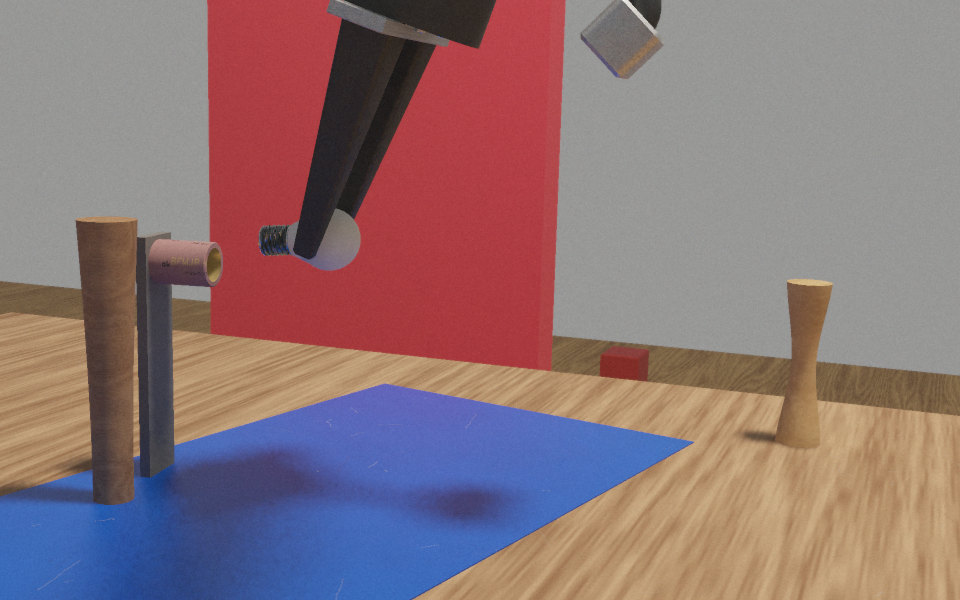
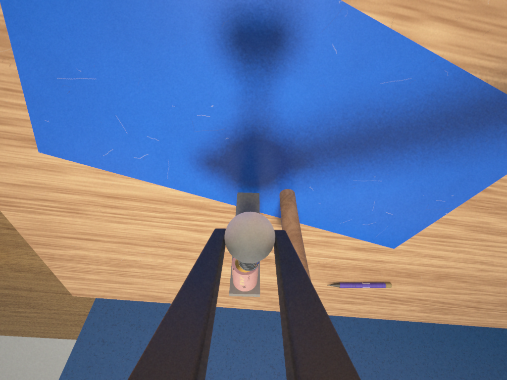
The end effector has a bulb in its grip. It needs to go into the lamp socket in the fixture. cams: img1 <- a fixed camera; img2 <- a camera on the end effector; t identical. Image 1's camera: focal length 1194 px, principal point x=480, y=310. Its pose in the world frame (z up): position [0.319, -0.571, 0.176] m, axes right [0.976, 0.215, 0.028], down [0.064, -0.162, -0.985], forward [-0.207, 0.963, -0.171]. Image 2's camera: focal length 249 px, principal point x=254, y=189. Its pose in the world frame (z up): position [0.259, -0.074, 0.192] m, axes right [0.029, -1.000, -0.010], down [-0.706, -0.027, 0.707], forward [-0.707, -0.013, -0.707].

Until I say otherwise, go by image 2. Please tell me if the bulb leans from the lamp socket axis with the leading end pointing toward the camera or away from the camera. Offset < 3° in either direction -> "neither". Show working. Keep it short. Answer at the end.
Leading end at x=248, y=261
30 mm back along its center line: x=249, y=237
If it were straight, that would be at x=249, y=234
The difference has a component of 3.4 px toward the camera
At about 1.52 px/mm, that's 3.4 / 1.52 = 2.2 mm
Its rear end leans asin(2.2 / 30) = 4° that way, so its leading end points away from the camera
Answer: Away
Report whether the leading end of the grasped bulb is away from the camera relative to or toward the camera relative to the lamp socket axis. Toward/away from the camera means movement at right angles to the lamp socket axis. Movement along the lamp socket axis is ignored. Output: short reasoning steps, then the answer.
Image 2: leading end at x=248, y=261, lamp socket at x=245, y=262
Image 1: leading end at x=264, y=240, lamp socket at x=214, y=264
Let g be the gap along the axis, d the offset away from image 2's camera, and s the offset to the right in image 2
s ≈ 2.4 mm
In image 2 it looks 0.9 mm out along the axis: 0.48 g + 0.88 d - 0.01 s = 0.9
In image 1 it looks 21.2 mm out along the axis: 0.91 g + 0.07 d - 0.41 s = 21.2
Solving: g = 25.4 mm, d = -12.8 mm
Answer: Toward
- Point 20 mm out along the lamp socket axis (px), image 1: x=255, y=267
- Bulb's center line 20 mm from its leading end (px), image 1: x=306, y=239
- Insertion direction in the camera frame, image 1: [-0.98, -0.06, 0.21]
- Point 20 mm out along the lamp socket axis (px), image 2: x=245, y=248
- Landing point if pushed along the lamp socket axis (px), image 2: x=248, y=279
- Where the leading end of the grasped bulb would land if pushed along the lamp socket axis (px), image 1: x=211, y=237
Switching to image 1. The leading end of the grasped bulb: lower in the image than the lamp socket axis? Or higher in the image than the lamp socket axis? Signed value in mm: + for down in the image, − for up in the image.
-12.1
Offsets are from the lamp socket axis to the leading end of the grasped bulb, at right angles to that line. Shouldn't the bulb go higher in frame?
No
